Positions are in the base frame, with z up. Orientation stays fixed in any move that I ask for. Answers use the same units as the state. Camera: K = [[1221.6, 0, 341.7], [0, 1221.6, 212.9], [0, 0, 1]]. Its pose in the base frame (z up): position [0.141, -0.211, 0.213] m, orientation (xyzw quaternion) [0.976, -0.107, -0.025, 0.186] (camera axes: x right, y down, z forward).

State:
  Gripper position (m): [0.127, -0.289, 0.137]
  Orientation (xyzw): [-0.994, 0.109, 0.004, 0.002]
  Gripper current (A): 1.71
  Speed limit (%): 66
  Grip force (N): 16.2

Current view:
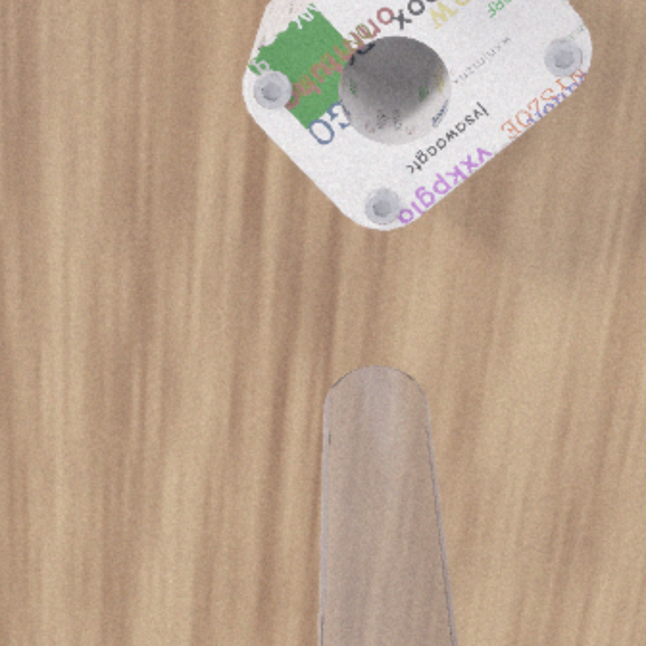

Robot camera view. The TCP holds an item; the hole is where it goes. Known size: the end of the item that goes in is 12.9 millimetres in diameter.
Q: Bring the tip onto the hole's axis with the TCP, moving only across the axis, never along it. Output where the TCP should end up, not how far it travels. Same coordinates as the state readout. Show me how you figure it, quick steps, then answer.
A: Now at [0.127, -0.289, 0.137]
Move by [0.009, 0.027, 0.000]
x: 0.127 + 0.009 = 0.136
y: -0.289 + 0.027 = -0.262
z: 0.137 + 0.000 = 0.137
Final answer: [0.136, -0.262, 0.137]

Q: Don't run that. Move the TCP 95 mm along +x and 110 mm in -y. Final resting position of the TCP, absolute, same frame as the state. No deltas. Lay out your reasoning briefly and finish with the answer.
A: Now at [0.127, -0.289, 0.137]
Move by [0.095, -0.110, 0.000]
x: 0.127 + 0.095 = 0.222
y: -0.289 - 0.110 = -0.399
z: 0.137 + 0.000 = 0.137
Final answer: [0.222, -0.399, 0.137]
